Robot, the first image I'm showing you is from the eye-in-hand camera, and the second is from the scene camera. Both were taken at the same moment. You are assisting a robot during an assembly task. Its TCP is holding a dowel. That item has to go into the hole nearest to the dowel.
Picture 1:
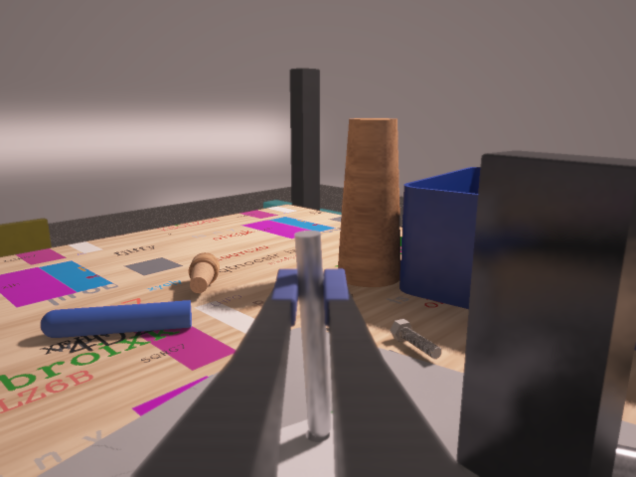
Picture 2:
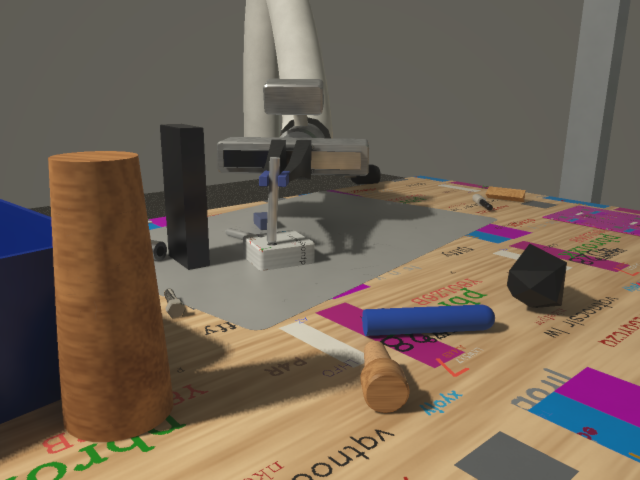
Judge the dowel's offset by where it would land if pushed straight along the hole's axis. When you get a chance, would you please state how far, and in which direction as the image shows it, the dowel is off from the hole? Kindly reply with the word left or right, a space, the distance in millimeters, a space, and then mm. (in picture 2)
left 0.7 mm
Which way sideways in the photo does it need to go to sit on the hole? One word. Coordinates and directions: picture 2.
right
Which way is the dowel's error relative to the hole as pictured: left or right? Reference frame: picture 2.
Left
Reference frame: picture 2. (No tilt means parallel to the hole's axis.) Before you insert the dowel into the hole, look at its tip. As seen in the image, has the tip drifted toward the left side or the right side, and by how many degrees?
The left side, 3.2 degrees
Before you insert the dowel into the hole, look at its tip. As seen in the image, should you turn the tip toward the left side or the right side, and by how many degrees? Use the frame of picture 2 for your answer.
The right side, 3.2 degrees
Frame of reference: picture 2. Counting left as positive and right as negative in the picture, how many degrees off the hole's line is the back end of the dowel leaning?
-3.2°
